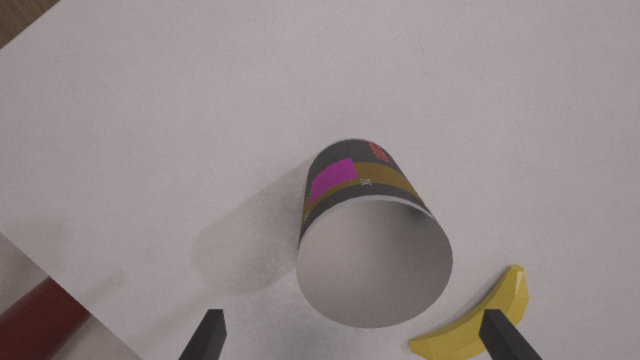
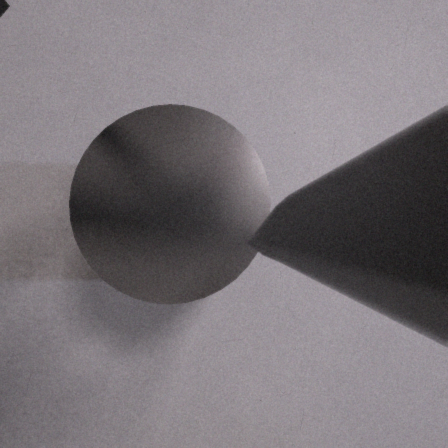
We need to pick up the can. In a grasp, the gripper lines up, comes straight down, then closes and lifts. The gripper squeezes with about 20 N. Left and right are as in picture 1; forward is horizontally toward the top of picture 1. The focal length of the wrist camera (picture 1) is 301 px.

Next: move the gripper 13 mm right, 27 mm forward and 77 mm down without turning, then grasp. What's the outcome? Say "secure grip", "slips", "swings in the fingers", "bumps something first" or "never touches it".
slips

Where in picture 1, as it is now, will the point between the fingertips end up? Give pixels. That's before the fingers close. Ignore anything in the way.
[365, 172]

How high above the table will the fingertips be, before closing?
72 mm
